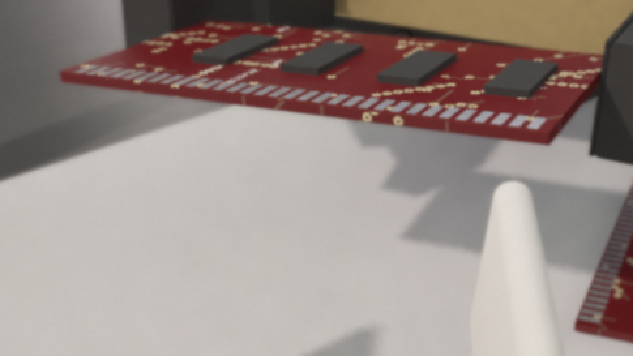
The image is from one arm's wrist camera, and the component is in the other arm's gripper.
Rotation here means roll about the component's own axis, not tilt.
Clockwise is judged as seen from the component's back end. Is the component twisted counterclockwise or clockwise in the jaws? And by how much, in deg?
Clockwise, 5°

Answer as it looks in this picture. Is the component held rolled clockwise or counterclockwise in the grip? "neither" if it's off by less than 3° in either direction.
Counterclockwise

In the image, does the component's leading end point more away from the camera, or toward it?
Toward
